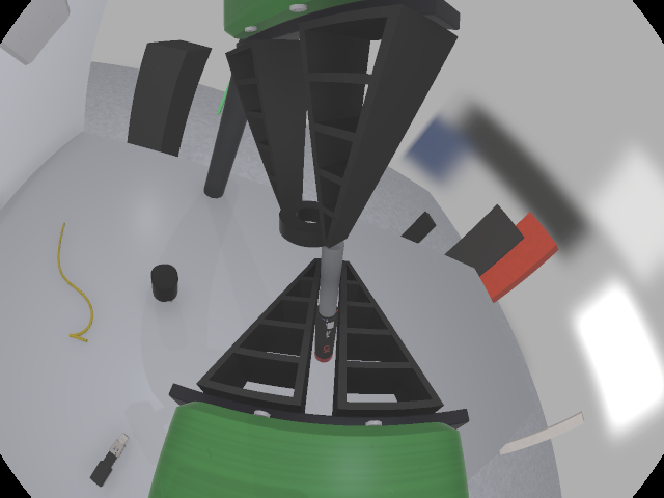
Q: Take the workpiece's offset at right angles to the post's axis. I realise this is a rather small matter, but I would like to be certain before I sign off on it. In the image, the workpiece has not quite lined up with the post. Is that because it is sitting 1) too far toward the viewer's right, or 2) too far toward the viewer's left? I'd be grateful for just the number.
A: 2
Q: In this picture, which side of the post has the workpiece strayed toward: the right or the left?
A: It has strayed toward the left.
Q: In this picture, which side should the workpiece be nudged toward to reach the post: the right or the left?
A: It should be nudged toward the right.
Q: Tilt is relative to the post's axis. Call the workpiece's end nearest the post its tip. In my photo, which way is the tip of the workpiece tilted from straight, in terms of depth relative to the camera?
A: Toward the camera
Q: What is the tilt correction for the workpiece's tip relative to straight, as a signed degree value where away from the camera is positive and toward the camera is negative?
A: +2°
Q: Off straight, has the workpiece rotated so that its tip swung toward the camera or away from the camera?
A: Toward the camera
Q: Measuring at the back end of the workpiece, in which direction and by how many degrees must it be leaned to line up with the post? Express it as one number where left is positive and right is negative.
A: +4°
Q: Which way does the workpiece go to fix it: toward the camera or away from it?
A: Toward the camera, 6.8 mm.
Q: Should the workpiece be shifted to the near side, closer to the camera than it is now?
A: Yes
